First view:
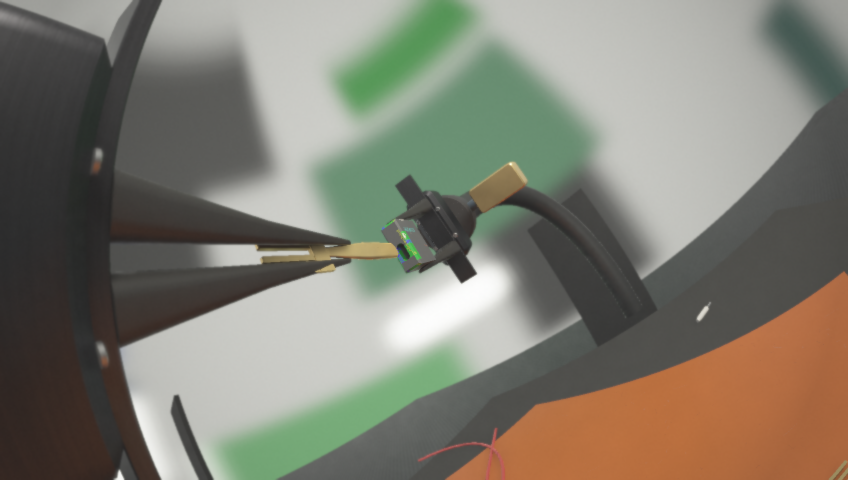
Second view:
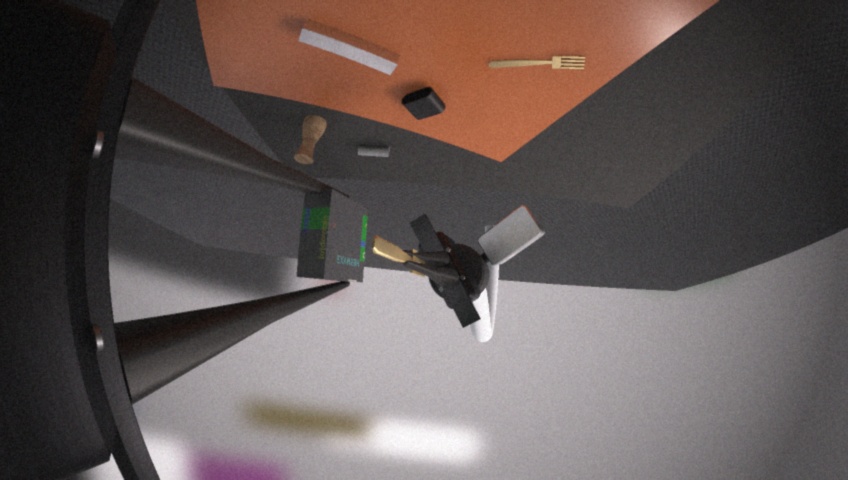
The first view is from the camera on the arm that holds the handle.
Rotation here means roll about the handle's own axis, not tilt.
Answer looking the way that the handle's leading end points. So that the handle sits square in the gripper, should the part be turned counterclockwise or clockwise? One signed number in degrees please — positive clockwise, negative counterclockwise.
29

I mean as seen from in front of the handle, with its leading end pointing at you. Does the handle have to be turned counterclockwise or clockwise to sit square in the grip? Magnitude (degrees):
29° counterclockwise
